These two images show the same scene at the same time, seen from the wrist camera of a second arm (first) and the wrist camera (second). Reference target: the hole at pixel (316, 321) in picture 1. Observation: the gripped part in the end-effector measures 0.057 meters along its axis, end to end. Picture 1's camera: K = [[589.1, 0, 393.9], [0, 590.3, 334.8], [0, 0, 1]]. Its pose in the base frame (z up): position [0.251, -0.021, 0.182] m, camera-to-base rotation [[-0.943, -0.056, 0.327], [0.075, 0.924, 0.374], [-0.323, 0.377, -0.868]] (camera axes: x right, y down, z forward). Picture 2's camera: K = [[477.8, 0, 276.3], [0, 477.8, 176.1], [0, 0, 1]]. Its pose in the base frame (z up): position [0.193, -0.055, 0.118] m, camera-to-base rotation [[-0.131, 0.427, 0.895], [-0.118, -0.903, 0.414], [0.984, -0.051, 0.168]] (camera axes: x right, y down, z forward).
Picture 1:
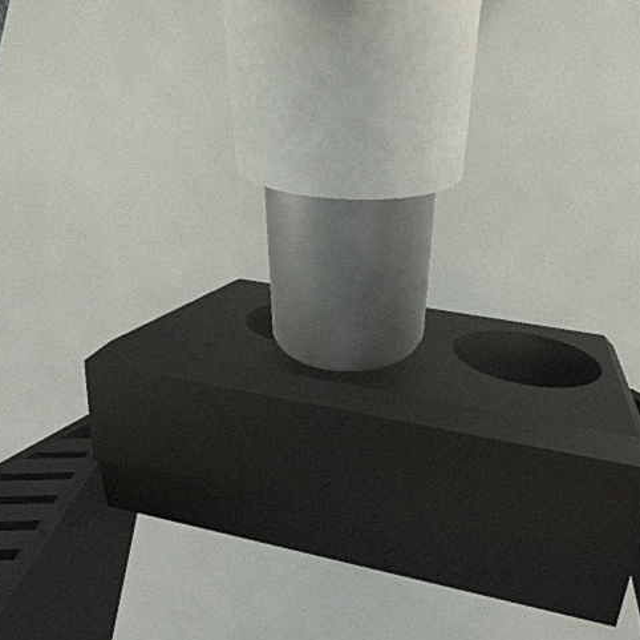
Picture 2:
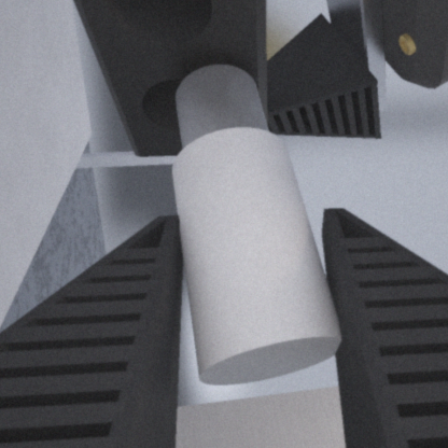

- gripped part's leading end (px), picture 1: [348, 332]
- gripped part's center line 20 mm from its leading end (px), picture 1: [351, 159]
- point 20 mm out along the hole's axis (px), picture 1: [324, 166]
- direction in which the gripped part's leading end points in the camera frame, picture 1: [-0.05, 0.87, 0.50]
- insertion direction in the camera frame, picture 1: [-0.09, 0.94, 0.34]
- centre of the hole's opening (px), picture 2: [183, 108]
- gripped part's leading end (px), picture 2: [216, 93]
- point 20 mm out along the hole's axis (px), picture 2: [178, 181]
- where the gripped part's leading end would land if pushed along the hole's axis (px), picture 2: [216, 86]
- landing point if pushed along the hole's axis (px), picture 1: [347, 350]

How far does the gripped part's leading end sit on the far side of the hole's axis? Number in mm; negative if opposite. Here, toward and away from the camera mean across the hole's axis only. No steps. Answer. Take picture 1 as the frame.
-9.7

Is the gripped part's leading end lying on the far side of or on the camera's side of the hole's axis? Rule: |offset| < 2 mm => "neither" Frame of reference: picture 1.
camera's side

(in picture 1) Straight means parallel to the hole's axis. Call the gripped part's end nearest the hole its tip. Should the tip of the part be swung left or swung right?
It should be swung left.

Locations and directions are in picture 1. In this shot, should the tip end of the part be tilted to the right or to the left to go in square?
It should be tilted to the left.

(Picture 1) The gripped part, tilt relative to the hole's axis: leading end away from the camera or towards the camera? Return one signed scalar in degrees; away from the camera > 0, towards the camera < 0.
+10

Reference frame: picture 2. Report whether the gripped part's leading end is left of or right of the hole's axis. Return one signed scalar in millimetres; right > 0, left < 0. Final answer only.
+6.9
